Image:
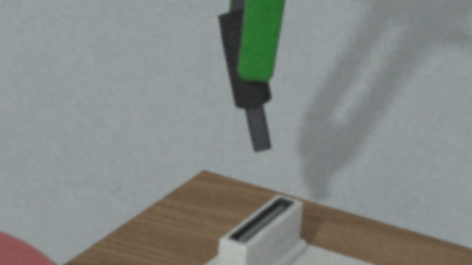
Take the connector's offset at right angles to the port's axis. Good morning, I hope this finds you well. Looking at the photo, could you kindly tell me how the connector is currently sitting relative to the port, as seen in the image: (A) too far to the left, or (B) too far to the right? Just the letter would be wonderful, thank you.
A
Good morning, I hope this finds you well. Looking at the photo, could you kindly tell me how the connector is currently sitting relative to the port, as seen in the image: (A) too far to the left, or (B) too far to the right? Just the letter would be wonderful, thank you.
A
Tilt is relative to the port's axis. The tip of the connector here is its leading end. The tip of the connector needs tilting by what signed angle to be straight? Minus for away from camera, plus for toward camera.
-9°
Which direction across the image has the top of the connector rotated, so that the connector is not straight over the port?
Left
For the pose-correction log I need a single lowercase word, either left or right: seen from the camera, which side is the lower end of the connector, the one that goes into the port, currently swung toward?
right
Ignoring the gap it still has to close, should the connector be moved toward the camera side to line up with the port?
Yes
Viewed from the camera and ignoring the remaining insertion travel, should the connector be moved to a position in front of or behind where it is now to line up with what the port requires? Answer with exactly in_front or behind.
in_front
